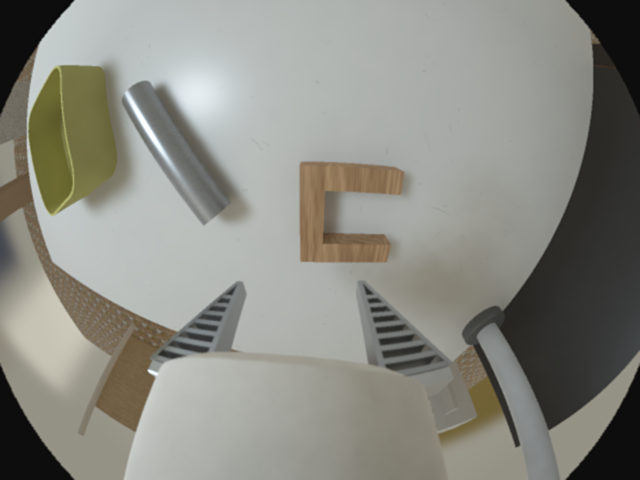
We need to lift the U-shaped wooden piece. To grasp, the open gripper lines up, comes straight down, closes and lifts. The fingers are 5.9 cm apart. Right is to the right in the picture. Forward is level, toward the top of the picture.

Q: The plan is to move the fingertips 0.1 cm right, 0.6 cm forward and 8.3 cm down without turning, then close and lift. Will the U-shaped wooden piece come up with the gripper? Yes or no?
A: Yes

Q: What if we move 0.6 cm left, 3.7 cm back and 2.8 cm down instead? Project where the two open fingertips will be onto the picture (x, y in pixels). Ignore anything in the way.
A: [258, 299] and [337, 299]

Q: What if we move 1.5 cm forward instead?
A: [239, 266] and [359, 264]
